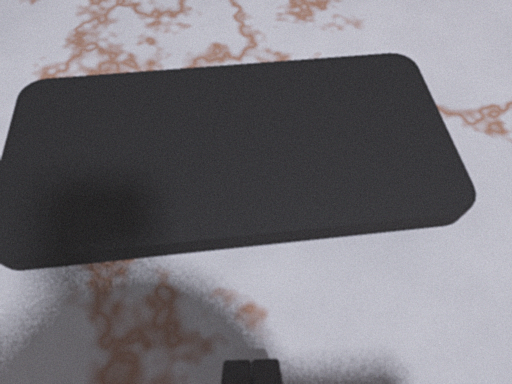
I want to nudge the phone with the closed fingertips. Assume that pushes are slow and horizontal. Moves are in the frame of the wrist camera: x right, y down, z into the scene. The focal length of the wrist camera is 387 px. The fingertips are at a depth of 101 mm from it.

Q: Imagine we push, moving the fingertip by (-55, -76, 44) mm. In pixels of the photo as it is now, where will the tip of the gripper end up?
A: (107, 117)

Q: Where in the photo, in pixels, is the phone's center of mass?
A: (230, 146)

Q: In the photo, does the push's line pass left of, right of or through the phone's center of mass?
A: Left of it

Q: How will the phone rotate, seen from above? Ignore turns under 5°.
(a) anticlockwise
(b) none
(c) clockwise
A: c
